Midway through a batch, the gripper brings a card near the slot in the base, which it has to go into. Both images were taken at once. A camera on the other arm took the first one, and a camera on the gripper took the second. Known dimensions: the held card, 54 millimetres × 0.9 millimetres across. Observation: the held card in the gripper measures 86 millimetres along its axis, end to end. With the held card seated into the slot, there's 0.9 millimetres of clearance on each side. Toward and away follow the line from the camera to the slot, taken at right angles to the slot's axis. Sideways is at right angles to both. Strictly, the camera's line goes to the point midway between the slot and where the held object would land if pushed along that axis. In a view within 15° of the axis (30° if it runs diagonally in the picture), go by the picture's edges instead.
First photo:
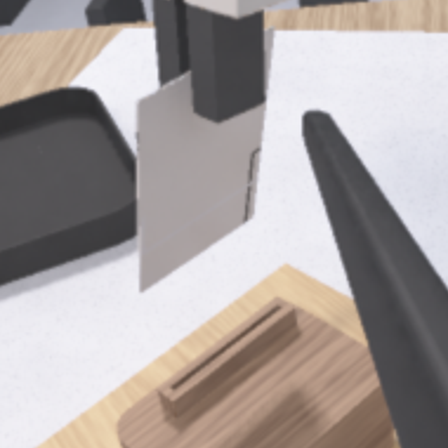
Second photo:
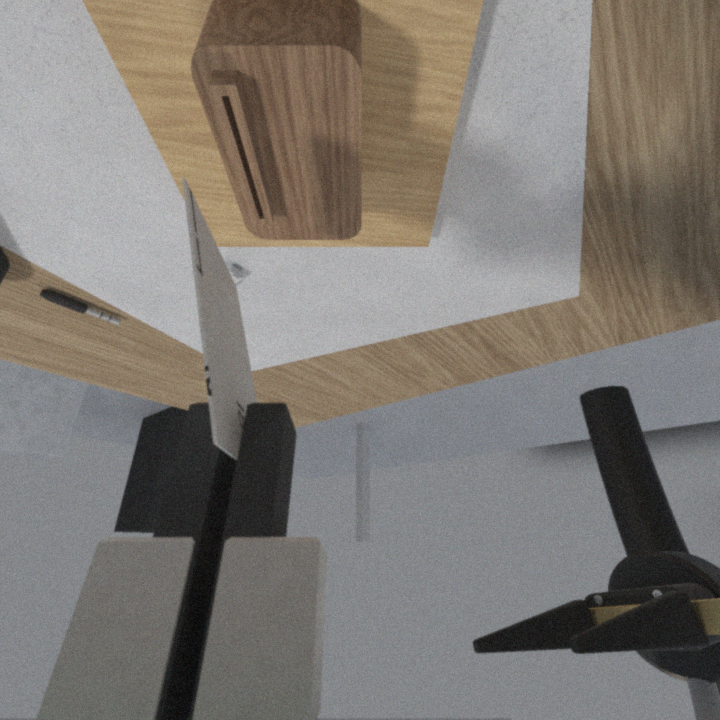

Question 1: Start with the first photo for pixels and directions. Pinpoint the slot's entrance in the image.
(227, 346)

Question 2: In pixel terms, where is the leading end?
(198, 254)

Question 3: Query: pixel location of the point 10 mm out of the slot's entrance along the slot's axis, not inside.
(223, 326)

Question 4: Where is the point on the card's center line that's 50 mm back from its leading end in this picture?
(203, 152)

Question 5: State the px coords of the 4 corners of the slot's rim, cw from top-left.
(169, 387), (277, 304), (282, 307), (174, 390)

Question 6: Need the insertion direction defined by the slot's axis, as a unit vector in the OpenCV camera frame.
[0.20, 0.83, 0.53]

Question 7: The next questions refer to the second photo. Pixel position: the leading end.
(213, 241)

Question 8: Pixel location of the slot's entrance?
(246, 166)

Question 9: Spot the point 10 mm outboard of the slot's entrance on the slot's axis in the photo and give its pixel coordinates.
(243, 183)

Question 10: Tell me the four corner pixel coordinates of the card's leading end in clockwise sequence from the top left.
(183, 181), (186, 180), (235, 284), (233, 285)

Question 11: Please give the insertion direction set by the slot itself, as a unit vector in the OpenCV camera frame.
[0.00, -0.90, 0.44]

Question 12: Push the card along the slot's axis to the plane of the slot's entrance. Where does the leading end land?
(230, 166)

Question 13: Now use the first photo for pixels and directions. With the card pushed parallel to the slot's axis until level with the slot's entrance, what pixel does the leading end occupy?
(216, 337)

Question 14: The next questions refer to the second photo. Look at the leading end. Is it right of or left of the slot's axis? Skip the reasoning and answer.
left

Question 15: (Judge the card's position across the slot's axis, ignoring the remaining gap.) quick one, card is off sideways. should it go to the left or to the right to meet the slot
to the right

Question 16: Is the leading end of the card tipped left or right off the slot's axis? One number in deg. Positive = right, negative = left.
-14

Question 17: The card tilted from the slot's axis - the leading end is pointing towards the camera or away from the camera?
away

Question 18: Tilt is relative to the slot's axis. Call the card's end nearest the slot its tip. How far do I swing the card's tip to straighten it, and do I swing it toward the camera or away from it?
8°, toward the camera
